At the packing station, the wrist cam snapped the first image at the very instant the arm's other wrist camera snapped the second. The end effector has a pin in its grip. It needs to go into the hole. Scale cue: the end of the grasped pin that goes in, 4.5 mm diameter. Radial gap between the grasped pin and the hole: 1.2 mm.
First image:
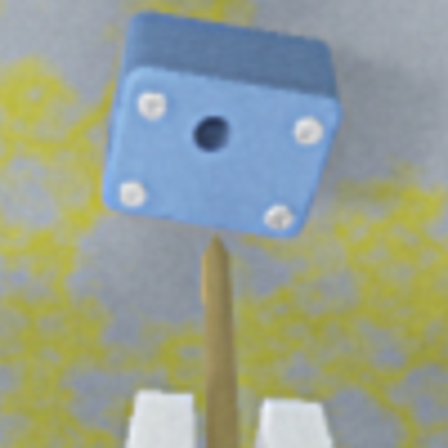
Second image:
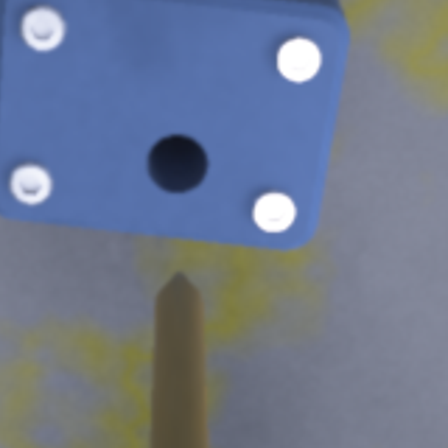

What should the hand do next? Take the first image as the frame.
It's lined up and straight, so slide it straight in.
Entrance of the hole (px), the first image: [212, 134]
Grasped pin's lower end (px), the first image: [215, 234]
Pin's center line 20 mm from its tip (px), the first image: [218, 310]
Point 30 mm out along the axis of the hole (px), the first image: [216, 228]
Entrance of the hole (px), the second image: [177, 164]
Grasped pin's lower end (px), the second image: [179, 274]
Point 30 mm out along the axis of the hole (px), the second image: [176, 271]
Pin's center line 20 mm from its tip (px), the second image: [179, 369]
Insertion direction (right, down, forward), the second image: [0.00, -0.50, 0.87]
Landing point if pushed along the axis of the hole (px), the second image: [179, 162]
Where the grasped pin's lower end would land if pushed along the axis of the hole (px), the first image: [211, 135]
